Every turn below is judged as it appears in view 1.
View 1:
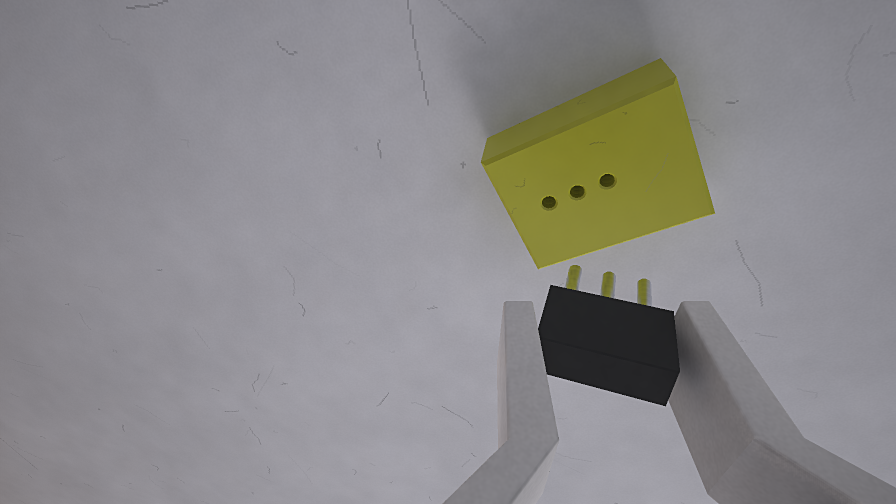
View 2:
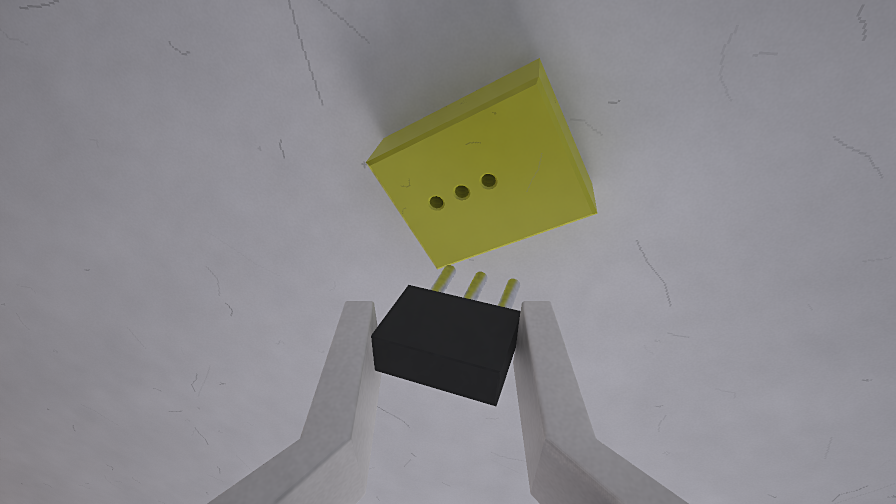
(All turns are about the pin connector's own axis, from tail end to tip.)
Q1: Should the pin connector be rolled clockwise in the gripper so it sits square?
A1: no
